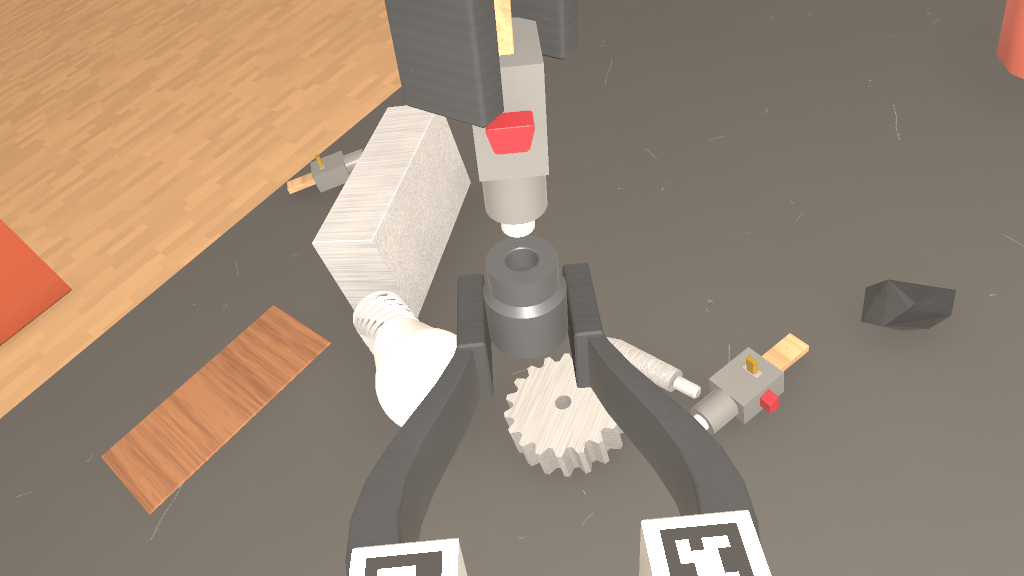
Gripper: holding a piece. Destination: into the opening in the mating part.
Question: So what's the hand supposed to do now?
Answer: It's lined up and straight, so push it straight in.
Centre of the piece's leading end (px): [518, 226]
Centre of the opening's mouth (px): [521, 259]
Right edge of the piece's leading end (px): [535, 225]
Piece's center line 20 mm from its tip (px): [510, 144]
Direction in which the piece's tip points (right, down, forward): [0.07, 0.71, 0.70]
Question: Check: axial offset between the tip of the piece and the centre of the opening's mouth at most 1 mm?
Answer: No
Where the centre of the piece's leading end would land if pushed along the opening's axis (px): [521, 259]
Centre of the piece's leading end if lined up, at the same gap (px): [518, 226]
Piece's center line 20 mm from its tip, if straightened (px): [509, 145]
